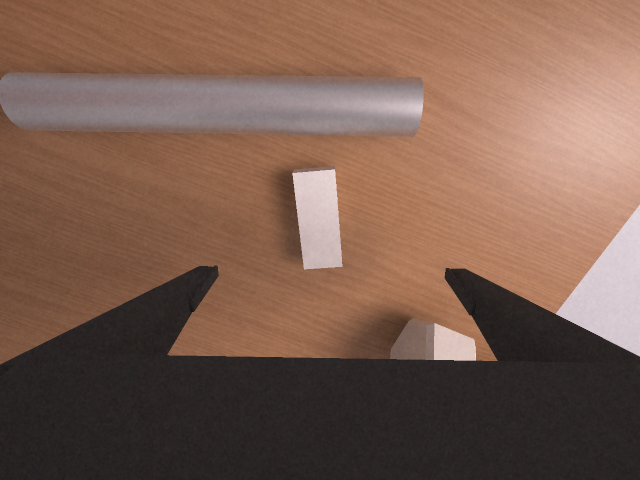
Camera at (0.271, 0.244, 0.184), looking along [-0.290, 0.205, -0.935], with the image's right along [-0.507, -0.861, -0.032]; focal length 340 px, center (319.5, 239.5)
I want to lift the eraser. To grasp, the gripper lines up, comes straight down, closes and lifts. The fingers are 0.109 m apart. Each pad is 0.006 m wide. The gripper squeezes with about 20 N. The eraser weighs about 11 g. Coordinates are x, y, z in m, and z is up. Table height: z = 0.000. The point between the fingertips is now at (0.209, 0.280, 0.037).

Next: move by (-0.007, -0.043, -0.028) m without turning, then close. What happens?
A finger hits the eraser on the way in.

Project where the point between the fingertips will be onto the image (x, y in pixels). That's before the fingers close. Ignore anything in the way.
(406, 223)

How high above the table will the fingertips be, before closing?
0.009 m

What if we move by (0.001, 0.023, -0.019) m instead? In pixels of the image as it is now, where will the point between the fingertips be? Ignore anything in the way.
(291, 273)

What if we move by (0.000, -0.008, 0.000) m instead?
(344, 264)

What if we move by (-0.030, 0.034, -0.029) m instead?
(307, 313)

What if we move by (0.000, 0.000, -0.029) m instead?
(330, 248)
